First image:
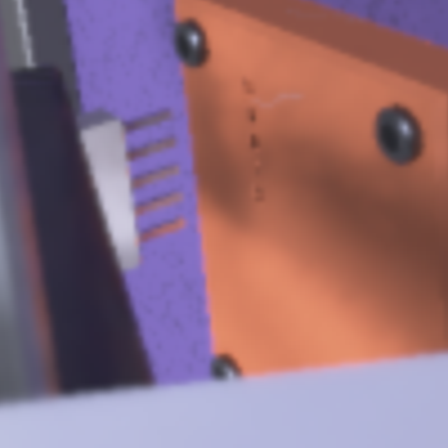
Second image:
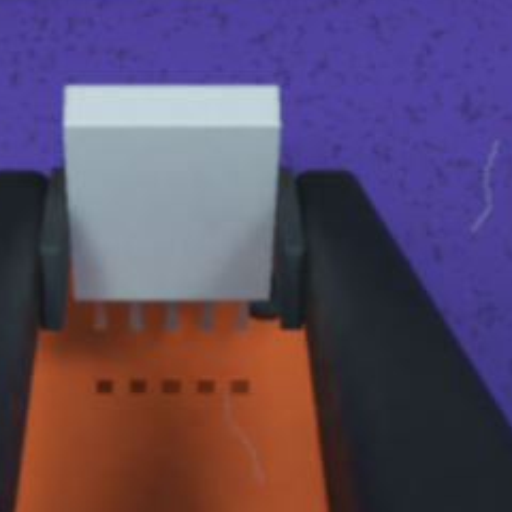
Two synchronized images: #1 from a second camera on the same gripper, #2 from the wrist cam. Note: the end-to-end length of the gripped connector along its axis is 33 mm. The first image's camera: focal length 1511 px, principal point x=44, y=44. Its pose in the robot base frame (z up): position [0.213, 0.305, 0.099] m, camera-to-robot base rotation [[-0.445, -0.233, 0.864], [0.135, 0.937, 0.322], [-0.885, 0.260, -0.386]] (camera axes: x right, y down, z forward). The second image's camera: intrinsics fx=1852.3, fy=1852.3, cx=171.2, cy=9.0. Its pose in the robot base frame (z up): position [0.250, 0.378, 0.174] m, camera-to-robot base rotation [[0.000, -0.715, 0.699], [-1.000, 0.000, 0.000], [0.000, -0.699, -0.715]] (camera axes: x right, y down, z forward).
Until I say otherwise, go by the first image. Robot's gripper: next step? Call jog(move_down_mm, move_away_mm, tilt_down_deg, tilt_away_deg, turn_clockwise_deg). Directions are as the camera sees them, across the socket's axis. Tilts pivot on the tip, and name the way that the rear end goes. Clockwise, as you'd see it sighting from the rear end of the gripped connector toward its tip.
jog(0.0, 0.0, 0, 0, 0)
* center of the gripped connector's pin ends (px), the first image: x=177, y=167
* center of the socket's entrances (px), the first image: x=253, y=141
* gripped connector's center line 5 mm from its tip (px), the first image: x=140, y=180
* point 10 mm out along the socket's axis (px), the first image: x=182, y=165
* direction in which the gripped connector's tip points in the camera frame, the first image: [0.88, -0.26, 0.39]
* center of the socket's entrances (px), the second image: x=171, y=385
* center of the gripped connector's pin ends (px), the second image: x=171, y=325
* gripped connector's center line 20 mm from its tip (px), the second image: x=171, y=200
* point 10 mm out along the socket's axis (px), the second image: x=171, y=329
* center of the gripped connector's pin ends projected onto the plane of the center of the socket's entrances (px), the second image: x=171, y=385
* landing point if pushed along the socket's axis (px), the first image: x=253, y=141

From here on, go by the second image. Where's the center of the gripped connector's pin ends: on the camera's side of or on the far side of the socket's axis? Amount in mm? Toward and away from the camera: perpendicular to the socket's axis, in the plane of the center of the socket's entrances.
0.0 mm
